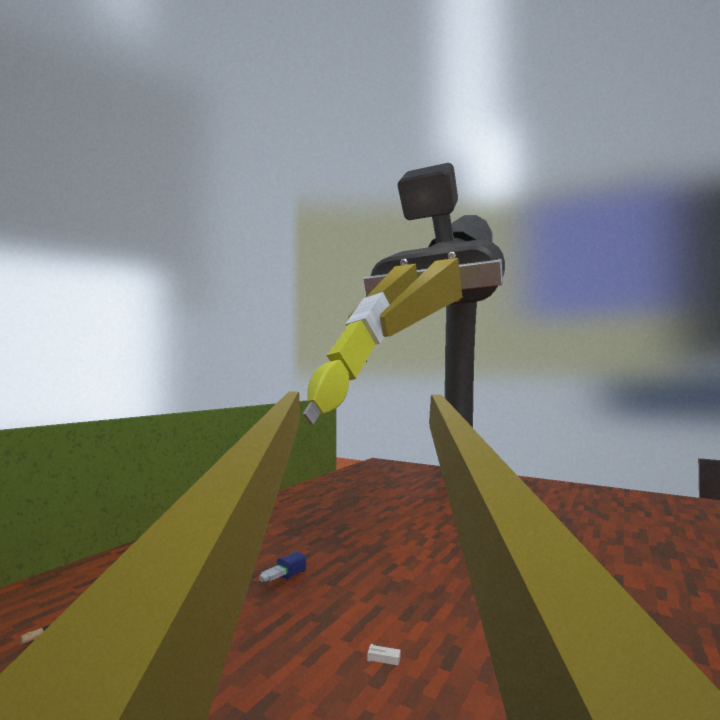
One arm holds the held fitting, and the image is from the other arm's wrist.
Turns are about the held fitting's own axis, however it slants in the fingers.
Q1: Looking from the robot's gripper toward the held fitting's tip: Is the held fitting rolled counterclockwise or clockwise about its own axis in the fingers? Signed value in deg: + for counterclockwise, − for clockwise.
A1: -13

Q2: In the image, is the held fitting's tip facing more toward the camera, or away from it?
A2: toward
